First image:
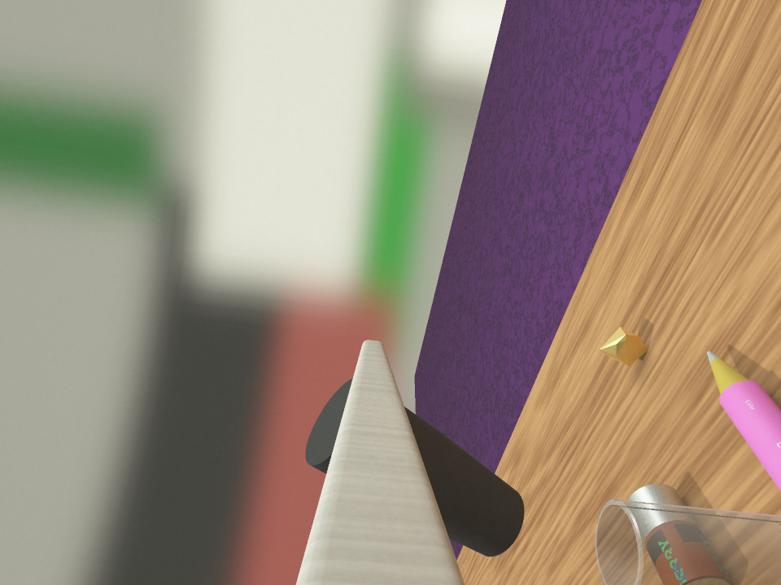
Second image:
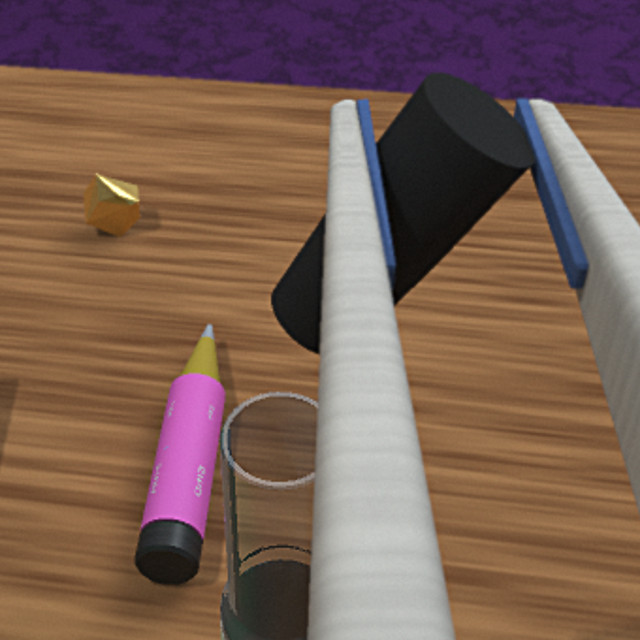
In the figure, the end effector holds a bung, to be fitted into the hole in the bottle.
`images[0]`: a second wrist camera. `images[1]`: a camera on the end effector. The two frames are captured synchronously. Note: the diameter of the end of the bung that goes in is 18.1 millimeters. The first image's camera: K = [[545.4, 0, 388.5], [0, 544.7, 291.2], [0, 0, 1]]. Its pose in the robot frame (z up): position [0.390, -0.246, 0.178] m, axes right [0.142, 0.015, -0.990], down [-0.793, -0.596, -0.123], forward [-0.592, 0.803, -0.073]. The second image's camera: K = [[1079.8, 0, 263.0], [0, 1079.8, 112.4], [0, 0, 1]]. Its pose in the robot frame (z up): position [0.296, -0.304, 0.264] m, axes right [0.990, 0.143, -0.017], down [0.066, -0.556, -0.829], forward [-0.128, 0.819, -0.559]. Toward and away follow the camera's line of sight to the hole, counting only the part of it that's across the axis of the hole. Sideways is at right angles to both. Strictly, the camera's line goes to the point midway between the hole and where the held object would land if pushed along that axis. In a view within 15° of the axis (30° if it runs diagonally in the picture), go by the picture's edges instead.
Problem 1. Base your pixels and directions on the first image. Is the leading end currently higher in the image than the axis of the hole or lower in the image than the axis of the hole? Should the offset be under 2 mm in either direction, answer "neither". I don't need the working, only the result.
higher
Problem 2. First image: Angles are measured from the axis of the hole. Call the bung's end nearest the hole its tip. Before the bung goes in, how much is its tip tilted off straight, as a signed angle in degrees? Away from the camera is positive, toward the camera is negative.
+25°
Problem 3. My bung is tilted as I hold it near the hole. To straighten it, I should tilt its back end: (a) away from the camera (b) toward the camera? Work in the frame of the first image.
a
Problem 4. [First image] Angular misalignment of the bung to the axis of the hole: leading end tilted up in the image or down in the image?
down
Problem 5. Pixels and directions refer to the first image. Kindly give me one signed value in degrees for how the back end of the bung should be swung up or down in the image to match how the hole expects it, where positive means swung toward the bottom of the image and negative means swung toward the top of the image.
+20°
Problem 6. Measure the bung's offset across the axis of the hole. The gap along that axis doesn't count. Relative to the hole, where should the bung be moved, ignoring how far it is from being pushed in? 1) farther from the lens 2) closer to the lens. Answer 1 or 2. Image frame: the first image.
1
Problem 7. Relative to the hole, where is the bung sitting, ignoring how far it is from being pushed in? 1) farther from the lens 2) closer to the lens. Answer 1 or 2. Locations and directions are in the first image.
2
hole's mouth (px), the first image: (616, 548)
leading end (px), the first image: (497, 520)
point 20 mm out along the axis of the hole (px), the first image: (529, 540)
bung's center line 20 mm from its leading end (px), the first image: (429, 478)
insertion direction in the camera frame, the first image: [0.99, 0.12, 0.07]
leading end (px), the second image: (311, 317)
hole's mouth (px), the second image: (280, 437)
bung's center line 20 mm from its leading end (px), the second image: (382, 234)
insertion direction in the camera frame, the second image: [0.02, 0.83, 0.56]
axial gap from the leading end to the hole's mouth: 28.6 mm
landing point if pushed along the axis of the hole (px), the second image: (310, 436)
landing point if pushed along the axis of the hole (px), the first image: (623, 532)
